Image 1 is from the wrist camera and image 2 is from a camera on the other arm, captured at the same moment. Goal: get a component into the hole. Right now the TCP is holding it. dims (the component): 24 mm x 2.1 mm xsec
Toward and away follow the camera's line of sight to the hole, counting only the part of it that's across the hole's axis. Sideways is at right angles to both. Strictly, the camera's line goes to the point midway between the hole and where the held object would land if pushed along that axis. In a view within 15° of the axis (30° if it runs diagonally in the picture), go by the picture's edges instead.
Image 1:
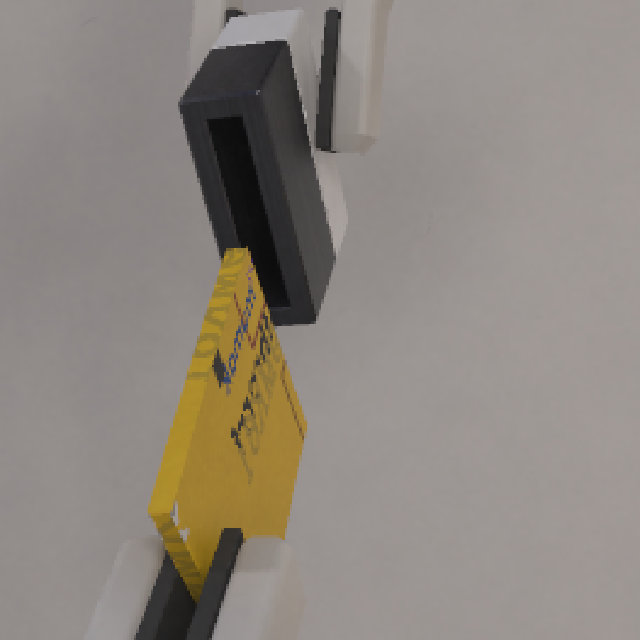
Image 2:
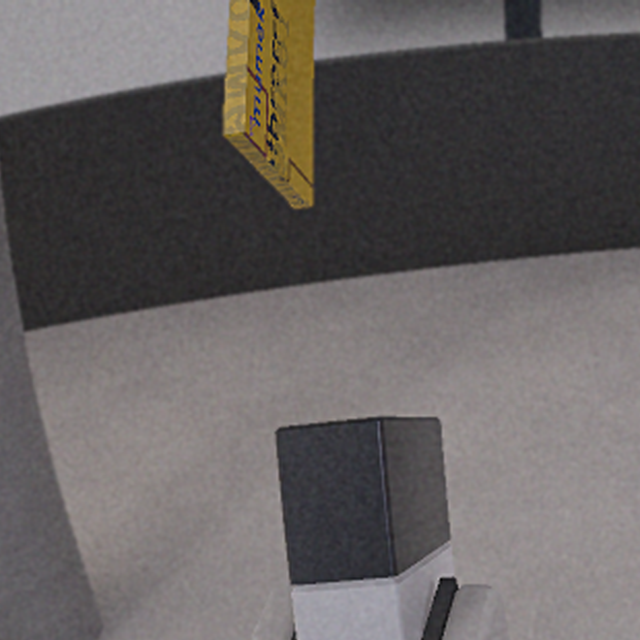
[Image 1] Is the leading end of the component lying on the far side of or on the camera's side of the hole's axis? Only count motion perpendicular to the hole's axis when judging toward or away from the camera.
camera's side

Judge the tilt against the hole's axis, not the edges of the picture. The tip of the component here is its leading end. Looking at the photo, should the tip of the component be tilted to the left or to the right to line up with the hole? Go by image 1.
To the right.

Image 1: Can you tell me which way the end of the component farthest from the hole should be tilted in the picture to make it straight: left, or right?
Left

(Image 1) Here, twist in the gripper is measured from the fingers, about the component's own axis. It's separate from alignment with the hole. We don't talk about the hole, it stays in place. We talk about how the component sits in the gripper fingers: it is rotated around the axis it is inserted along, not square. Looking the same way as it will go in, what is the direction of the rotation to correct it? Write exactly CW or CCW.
CW

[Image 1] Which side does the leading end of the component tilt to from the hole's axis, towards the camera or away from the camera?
towards

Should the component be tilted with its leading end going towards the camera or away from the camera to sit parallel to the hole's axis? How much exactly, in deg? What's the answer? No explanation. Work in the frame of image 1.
away, 5 degrees

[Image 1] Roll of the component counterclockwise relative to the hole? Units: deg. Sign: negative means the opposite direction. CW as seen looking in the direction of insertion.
0
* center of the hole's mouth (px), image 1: (248, 217)
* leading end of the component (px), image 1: (269, 340)
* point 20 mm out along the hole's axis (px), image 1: (206, 319)
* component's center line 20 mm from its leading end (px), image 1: (230, 495)
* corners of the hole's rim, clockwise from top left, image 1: (206, 121), (241, 117), (289, 307), (257, 310)
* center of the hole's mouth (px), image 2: (367, 421)
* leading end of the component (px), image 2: (271, 175)
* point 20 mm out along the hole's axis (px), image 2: (355, 222)
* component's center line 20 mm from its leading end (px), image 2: (276, 1)
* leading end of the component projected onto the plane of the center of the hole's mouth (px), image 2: (285, 429)
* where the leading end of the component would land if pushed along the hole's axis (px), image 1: (317, 205)
